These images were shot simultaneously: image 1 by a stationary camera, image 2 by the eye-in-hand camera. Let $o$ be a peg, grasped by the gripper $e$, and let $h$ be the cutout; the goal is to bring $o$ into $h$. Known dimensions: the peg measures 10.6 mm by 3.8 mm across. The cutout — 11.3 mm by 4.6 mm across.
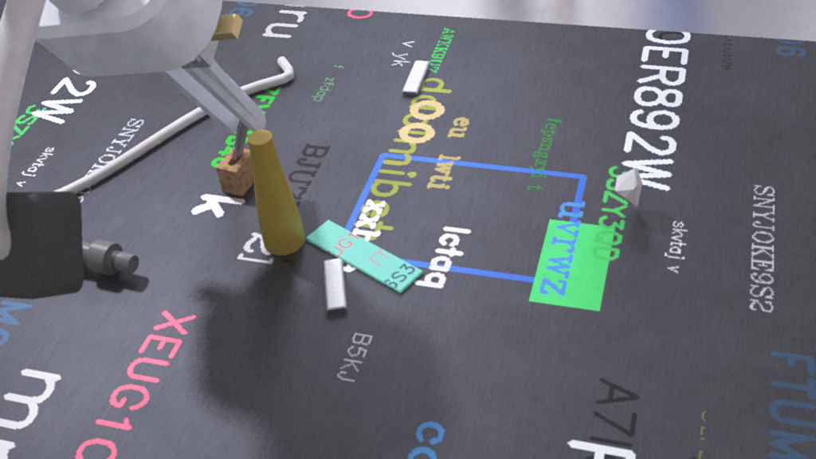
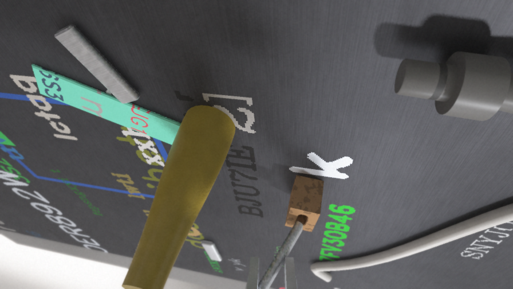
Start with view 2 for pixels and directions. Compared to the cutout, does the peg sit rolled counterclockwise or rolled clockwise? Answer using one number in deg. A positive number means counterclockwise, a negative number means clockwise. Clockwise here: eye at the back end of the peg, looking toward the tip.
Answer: 6

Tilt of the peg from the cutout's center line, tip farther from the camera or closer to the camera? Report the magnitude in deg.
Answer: 4 degrees closer

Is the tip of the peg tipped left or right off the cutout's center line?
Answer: right

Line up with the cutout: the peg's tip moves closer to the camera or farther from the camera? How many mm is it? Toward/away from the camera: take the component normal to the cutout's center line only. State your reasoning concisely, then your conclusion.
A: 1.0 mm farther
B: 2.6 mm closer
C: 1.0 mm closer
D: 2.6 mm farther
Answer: View 2: tip at (299,224), cutout at (301,220)
View 1: tip at (237,154), cutout at (235,159)
Let g be the gap along the axis, d the offset away from view 2's camera, and s the offset to the right in view 2
s ≈ -0.5 mm
In view 2 it looks 2.3 mm out along the axis: 0.9 g + 0.43 d = 2.3
In view 1 it looks 1.9 mm across the axis (right is positive): 0.57 d - 0.82 s = 1.9
Solving: g = 1.3 mm, d = 2.6 mm
Answer: B
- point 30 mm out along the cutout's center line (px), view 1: (223,116)
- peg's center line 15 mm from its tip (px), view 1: (241,135)
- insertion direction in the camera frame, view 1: [0.09, 0.73, 0.67]
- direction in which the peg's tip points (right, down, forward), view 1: [-0.27, 0.68, 0.69]
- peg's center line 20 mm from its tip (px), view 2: (278,261)
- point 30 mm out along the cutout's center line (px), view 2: (291,285)
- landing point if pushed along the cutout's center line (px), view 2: (300,222)
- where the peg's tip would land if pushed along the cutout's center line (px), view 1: (237,156)

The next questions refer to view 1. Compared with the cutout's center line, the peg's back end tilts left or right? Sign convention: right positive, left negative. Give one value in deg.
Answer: 19

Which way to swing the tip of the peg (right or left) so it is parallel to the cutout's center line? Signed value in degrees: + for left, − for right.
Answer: -19
